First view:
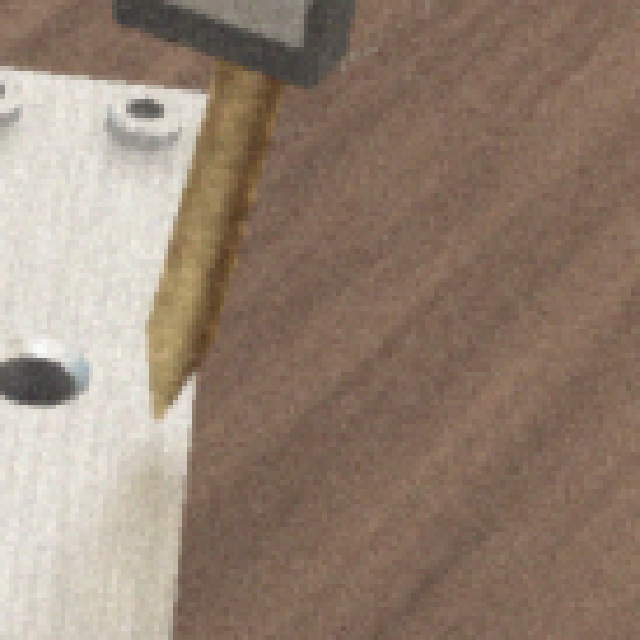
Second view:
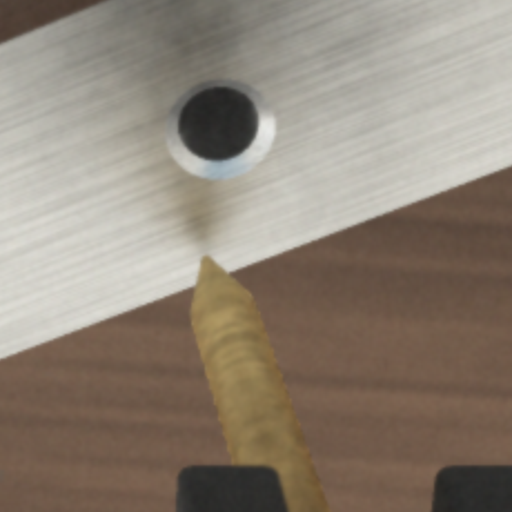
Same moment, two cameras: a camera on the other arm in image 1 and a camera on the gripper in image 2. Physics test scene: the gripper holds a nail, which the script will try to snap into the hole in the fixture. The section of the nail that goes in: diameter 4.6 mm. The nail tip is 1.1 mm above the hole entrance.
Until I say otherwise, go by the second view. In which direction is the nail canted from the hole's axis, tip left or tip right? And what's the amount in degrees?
3° left
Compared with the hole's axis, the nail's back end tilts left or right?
Right
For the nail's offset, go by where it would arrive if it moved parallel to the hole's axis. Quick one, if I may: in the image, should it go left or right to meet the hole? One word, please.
right
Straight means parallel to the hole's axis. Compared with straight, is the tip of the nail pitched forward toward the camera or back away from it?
The tip is pitched forward toward the camera.
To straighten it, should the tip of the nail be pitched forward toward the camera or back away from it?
The tip should be pitched back away from the camera.
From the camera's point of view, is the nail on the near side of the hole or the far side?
The far side.
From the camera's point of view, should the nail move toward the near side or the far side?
Toward the near side.
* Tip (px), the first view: (157, 416)
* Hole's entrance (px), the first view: (35, 371)
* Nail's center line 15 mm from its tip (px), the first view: (206, 237)
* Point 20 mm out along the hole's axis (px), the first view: (65, 132)
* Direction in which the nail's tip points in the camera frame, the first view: [-0.14, 0.78, 0.61]
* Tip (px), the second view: (205, 259)
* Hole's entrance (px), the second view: (220, 129)
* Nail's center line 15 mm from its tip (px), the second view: (246, 382)
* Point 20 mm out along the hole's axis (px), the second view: (259, 263)
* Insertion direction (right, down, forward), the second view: [0.00, -0.40, 0.92]
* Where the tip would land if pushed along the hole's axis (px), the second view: (204, 252)
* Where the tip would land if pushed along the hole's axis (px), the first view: (155, 429)
